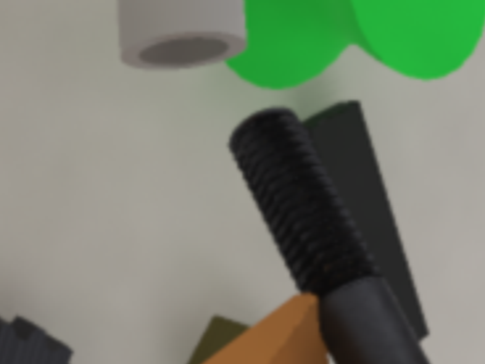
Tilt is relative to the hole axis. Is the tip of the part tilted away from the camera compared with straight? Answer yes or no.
yes

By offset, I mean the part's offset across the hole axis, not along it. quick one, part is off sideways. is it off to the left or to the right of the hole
to the right

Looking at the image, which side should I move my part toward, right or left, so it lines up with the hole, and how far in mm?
Left, 7 mm

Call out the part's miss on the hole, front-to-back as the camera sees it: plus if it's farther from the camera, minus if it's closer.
+8 mm

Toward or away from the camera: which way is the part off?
Away from the camera

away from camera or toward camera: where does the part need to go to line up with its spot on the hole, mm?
toward camera, 8 mm

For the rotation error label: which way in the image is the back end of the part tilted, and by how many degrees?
Right, 16°

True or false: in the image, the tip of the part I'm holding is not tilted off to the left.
False

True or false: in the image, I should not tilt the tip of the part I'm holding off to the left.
True
